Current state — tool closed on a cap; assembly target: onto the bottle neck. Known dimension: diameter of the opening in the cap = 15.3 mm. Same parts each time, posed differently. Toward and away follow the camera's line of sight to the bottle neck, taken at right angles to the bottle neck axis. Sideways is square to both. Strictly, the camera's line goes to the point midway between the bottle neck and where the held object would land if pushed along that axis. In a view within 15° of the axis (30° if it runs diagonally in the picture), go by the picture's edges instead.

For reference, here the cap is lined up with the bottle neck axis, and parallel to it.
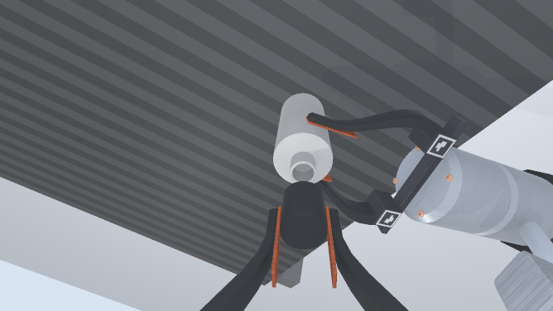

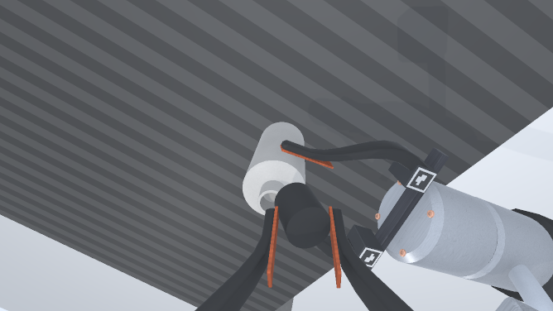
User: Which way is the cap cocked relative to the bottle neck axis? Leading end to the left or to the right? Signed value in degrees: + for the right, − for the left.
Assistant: -17

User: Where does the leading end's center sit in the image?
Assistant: x=294, y=200

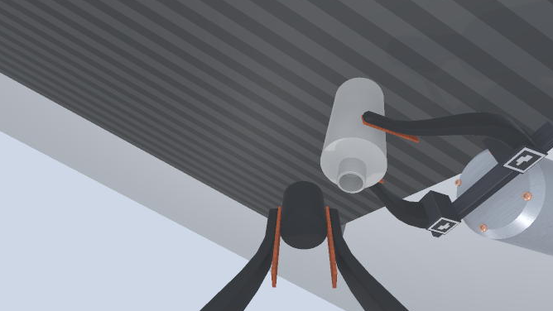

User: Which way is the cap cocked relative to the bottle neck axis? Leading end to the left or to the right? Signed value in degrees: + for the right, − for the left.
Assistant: -10

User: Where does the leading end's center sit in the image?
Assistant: x=303, y=197

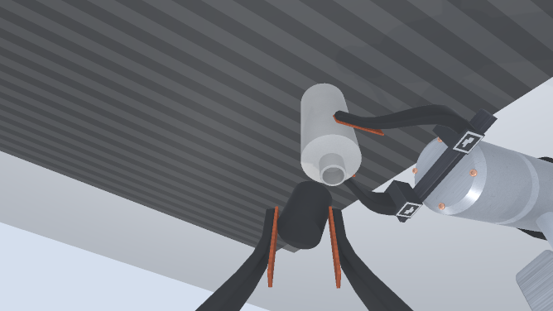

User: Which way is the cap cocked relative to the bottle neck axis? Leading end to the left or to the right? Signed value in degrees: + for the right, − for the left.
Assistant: 16

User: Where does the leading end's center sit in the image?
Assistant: x=312, y=197

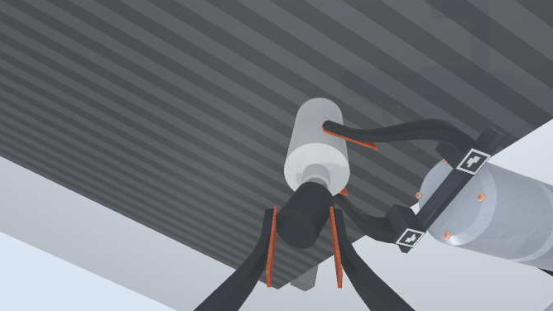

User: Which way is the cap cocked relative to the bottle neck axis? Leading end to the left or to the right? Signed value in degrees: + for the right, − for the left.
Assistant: 20

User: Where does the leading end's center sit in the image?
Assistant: x=315, y=199

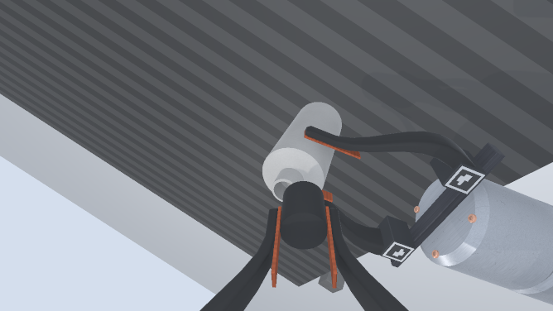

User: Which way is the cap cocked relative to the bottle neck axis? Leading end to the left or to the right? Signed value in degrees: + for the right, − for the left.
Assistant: -13

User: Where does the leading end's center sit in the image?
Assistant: x=303, y=197

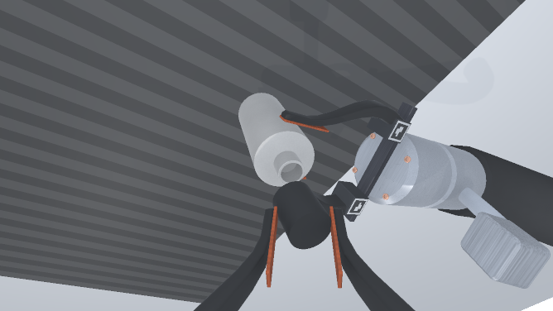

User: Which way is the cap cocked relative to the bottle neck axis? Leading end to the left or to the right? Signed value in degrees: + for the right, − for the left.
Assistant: -4

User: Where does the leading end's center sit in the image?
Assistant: x=291, y=198

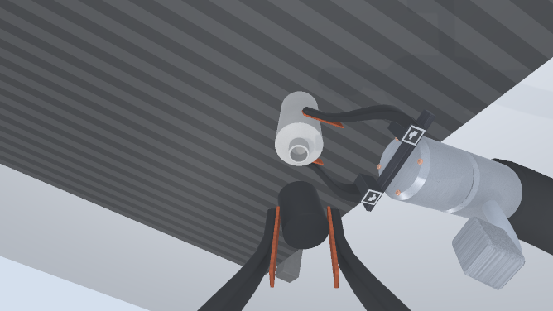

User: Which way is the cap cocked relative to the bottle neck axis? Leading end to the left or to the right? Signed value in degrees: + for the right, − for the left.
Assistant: -10

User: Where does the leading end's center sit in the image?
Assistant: x=297, y=197
